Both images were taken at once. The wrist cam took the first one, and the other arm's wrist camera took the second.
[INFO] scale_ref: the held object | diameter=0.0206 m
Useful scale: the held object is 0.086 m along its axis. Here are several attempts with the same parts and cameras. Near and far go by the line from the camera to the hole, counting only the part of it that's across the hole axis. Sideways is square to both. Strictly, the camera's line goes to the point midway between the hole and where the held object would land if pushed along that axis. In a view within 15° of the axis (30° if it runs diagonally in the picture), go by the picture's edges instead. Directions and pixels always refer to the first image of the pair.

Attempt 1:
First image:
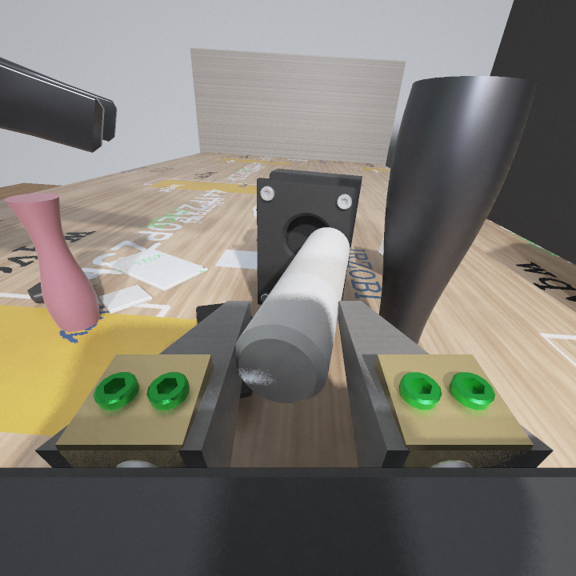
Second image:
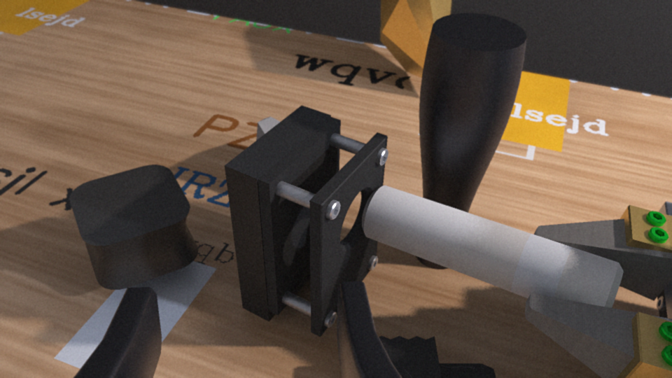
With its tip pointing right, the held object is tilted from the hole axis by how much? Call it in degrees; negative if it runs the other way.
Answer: 1

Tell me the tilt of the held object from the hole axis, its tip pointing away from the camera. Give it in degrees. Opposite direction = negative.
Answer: 3
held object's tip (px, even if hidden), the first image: [327, 248]
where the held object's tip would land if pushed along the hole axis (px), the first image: [327, 247]
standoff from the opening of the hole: 0.9 mm

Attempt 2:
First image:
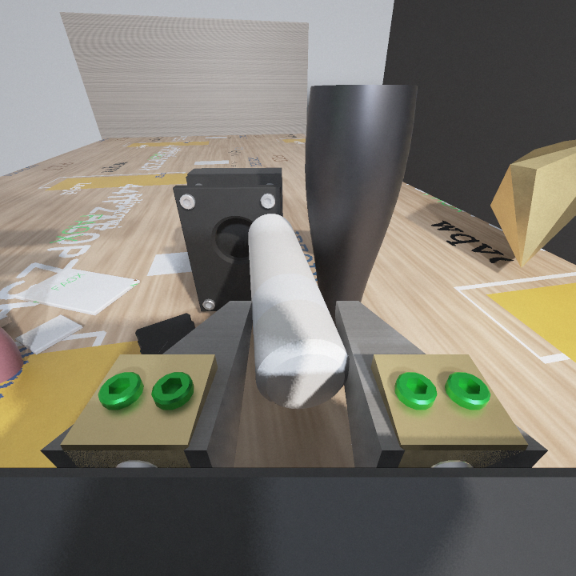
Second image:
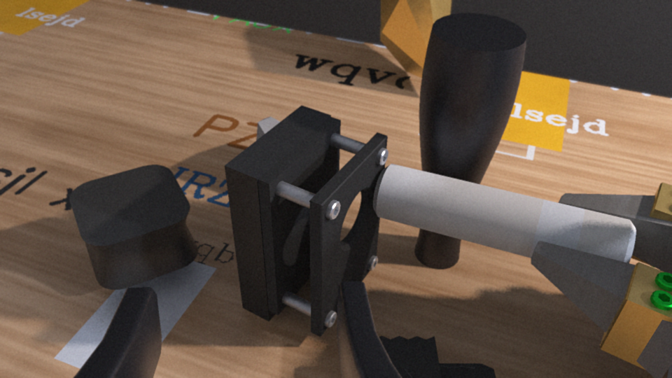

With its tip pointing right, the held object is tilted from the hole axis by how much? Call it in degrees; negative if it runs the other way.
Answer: -6

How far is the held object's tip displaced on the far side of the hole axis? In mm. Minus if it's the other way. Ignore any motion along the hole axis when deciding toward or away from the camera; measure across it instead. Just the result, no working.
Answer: -7.7

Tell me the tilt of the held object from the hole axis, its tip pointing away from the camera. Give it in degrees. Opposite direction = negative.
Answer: 4
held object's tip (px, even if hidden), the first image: [270, 234]
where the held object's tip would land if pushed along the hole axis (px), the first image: [270, 233]
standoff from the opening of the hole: 1.2 mm

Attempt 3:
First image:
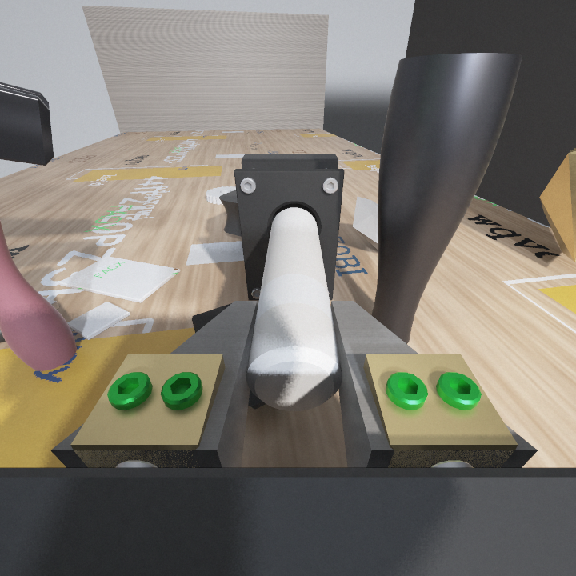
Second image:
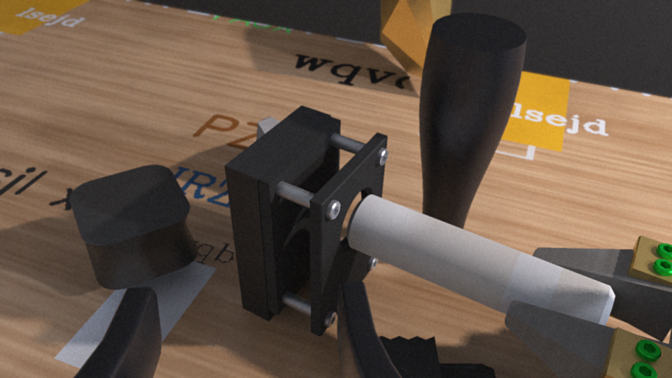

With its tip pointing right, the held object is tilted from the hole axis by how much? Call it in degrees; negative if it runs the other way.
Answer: 0

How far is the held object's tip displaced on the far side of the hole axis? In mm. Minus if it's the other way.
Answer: 0.0

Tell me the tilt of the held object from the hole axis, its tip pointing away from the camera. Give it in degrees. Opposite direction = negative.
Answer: 0
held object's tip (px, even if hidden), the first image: [294, 228]
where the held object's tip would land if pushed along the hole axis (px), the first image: [294, 228]
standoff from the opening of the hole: 0.2 mm

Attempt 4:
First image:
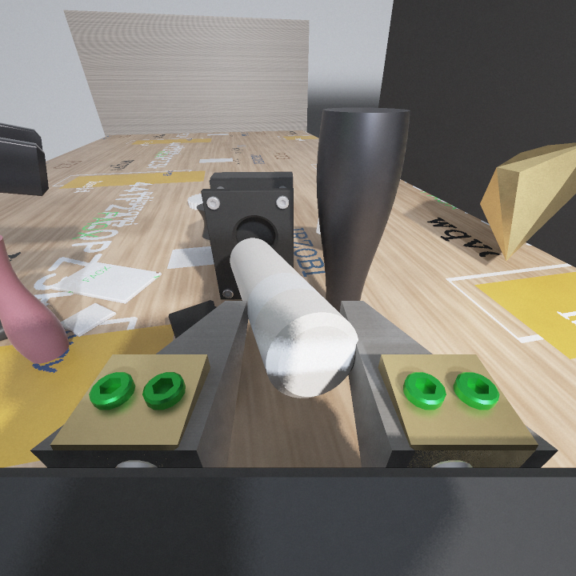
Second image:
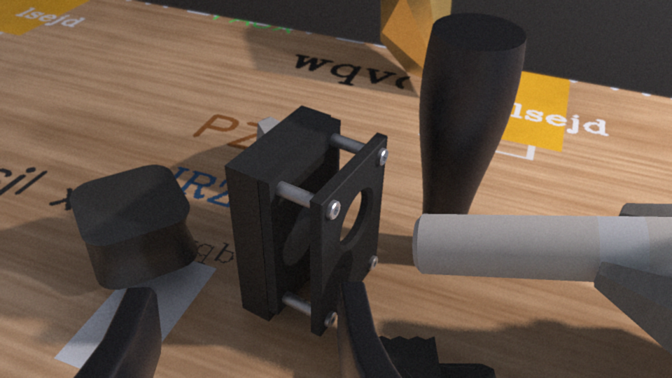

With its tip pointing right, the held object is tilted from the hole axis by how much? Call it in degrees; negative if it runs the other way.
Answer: -11

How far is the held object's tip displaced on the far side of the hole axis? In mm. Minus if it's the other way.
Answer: 0.1

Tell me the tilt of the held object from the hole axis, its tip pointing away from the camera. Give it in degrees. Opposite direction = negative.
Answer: 17
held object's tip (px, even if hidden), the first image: [252, 259]
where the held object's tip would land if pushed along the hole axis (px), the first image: [255, 237]
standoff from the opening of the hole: 23.6 mm
